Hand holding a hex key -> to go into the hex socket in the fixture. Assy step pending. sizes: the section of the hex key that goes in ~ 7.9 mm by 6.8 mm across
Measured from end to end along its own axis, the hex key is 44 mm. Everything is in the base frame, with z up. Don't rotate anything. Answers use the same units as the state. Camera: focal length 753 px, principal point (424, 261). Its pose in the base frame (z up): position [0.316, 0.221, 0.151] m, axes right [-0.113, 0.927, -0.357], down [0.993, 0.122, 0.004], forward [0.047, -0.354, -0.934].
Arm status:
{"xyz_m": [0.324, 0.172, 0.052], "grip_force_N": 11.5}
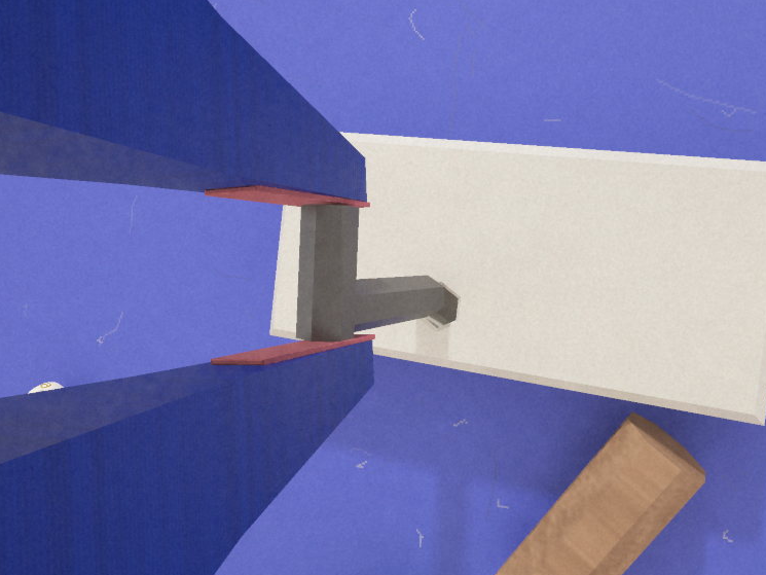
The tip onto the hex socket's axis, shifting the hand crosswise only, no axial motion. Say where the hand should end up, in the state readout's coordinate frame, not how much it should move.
[0.326, 0.173, 0.052]

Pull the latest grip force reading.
11.5 N

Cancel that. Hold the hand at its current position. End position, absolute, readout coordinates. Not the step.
[0.324, 0.172, 0.052]
